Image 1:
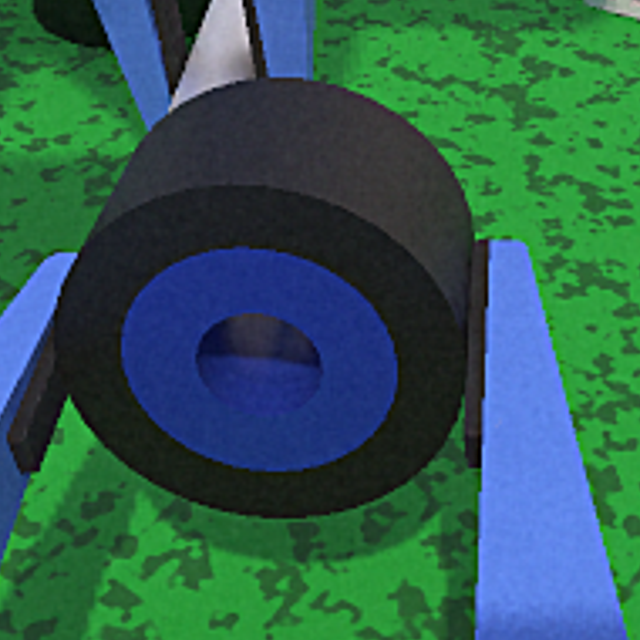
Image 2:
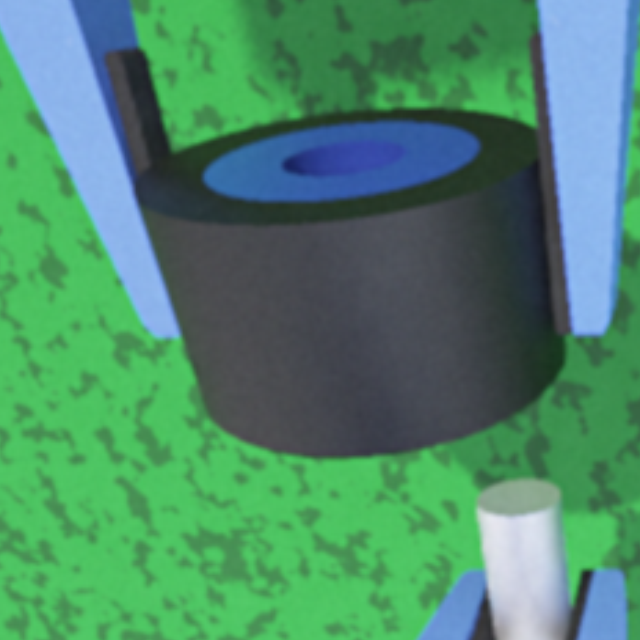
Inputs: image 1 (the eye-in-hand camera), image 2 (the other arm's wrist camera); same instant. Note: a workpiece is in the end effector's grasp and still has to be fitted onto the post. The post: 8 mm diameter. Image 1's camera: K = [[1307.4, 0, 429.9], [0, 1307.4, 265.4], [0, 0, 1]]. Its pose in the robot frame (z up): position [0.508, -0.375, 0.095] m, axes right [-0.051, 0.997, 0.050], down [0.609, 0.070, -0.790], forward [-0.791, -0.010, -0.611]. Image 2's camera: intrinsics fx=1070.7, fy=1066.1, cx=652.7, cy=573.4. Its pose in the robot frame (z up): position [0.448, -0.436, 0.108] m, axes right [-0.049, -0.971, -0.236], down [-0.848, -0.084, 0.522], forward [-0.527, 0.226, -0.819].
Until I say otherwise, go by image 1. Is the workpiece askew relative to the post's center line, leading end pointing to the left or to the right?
right
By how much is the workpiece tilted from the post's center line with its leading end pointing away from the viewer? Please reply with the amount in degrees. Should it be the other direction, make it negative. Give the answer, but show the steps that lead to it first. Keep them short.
Leading end at (296, 238)
10 mm back along its center line: (278, 299)
If it were straight, that would be at (280, 309)
The difference has a component of 8.3 px toward the viewer
At about 8.88 px/mm, that's 8.3 / 8.88 = 0.9 mm
Its back end leans asin(0.9 / 10) = 5° that way, so its leading end points away from the viewer
So: 5
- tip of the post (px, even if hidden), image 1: (196, 153)
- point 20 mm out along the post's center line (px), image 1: (152, 282)
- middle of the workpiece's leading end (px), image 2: (390, 373)
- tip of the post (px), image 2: (518, 497)
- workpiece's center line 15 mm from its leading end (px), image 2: (355, 210)
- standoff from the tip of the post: 11.7 mm
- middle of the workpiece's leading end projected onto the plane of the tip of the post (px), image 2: (411, 487)
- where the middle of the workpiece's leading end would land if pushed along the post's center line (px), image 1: (312, 165)
